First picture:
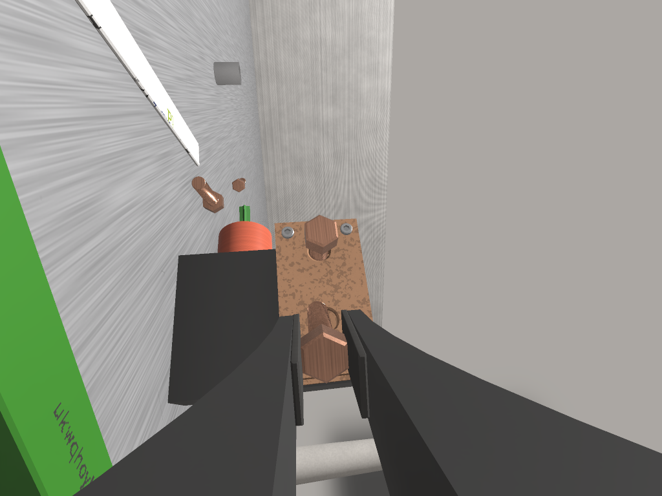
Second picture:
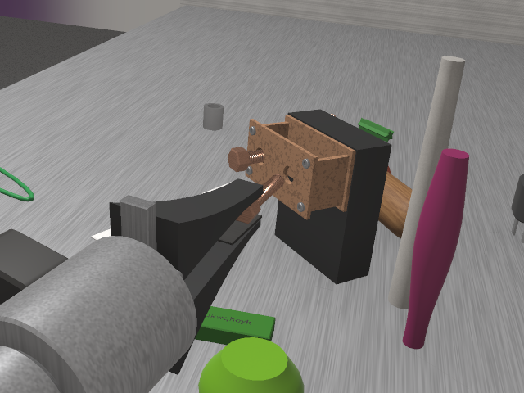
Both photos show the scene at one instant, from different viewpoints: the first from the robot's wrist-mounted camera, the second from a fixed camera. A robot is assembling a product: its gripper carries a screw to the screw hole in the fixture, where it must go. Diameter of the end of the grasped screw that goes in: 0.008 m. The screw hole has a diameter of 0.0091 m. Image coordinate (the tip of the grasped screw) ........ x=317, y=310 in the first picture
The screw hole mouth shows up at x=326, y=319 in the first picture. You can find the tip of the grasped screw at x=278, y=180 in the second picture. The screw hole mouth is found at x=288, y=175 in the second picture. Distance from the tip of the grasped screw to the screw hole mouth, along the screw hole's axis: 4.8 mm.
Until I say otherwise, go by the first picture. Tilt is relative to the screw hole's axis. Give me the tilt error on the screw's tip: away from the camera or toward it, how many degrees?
Away from the camera, 31.7°
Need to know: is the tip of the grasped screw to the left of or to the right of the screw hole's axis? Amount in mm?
left, 4.3 mm
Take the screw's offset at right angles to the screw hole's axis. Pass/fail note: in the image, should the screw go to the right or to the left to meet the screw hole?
To the right
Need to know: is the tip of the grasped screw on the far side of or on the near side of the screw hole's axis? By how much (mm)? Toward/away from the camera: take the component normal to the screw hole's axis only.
far side, 1.5 mm
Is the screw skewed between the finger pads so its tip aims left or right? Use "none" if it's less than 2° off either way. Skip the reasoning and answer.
none
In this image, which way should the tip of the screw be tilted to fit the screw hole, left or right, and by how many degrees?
Right, 6.8 degrees
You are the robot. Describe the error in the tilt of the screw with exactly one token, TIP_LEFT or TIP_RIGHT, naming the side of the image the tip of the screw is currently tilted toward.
TIP_LEFT
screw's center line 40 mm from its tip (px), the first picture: x=323, y=351
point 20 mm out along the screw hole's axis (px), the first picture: x=330, y=304
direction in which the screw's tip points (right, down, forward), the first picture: [-0.09, -0.11, 0.99]
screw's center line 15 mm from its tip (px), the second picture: x=267, y=190
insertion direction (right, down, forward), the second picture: [0.84, -0.16, 0.52]
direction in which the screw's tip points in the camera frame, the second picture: [0.43, -0.38, 0.82]
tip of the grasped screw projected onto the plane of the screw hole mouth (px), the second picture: x=285, y=179
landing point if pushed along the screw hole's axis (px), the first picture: x=316, y=313
